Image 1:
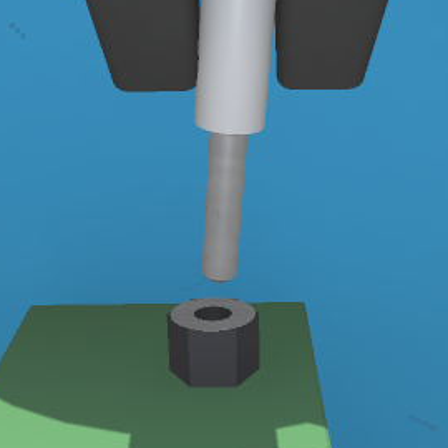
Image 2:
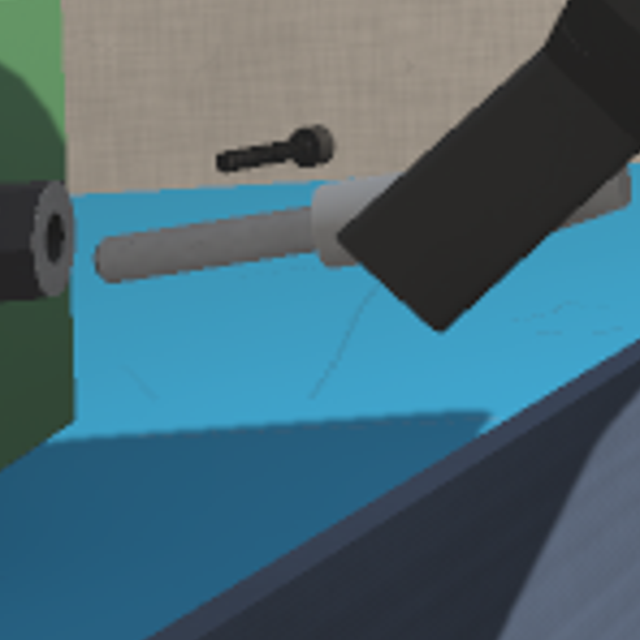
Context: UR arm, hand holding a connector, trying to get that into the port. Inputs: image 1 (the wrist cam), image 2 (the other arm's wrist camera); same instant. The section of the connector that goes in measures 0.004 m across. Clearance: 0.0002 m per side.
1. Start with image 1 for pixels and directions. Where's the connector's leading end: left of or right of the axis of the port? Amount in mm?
0.8 mm right
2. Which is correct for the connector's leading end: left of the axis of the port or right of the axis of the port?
right
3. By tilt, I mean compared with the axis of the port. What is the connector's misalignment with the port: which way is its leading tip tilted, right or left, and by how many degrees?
Left, 5 degrees
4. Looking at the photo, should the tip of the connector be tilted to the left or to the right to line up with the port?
To the right.
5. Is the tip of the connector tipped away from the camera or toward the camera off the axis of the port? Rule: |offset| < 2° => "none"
away
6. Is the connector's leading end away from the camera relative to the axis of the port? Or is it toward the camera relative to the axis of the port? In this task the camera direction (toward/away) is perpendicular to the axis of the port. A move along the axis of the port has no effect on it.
away
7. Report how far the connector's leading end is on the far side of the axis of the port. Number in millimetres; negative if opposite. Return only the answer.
+2.1
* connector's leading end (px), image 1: (218, 277)
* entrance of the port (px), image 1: (212, 313)
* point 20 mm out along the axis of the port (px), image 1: (208, 138)
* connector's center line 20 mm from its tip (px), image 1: (230, 104)
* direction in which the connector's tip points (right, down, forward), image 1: [-0.08, 0.84, 0.54]
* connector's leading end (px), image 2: (101, 261)
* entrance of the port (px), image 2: (54, 238)
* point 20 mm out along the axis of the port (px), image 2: (314, 222)
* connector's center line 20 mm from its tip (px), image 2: (351, 222)
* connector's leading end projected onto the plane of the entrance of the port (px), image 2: (52, 264)
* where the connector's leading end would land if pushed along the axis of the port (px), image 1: (219, 306)
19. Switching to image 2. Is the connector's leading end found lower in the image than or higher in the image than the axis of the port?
lower
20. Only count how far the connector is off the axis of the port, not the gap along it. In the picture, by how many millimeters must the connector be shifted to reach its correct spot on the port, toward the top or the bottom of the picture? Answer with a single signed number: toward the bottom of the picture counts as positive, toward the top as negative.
-2.2 mm
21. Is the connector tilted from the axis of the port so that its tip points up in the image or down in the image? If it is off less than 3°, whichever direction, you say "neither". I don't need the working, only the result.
down
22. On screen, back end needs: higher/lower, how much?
Lower, 6°
